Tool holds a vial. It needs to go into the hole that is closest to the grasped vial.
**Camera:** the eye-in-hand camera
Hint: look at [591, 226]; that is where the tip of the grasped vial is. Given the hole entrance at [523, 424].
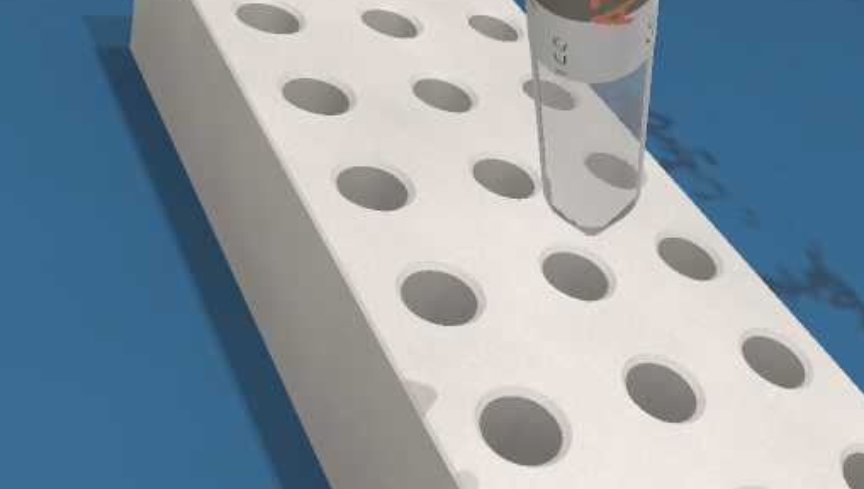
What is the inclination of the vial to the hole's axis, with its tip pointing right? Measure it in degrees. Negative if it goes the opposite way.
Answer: 11
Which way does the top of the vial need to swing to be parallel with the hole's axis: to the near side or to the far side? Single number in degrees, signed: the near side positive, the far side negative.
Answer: -30
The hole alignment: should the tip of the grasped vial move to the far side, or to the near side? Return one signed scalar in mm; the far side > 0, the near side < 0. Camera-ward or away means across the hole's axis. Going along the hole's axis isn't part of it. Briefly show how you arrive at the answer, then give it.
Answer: Tip at [591, 226], hole at [523, 424]
Gap along the axis ≈ 35.8 mm
Pushed straight in, it lands at [499, 421]
Its miss has a component of 7.8 px to the near side
Scale that way ≈ 5.38 px/mm
Offset = 7.8 / 5.38 = 1.4 mm
=> 1.4
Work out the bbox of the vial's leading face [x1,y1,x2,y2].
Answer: [580, 216, 603, 236]
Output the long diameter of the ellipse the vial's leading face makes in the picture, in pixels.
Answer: 23
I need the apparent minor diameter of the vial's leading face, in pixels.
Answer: 20
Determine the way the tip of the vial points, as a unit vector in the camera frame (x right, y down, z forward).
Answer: [0.00, 0.45, 0.89]
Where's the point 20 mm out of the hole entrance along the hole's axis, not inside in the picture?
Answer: [573, 325]
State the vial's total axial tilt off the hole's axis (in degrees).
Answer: 32
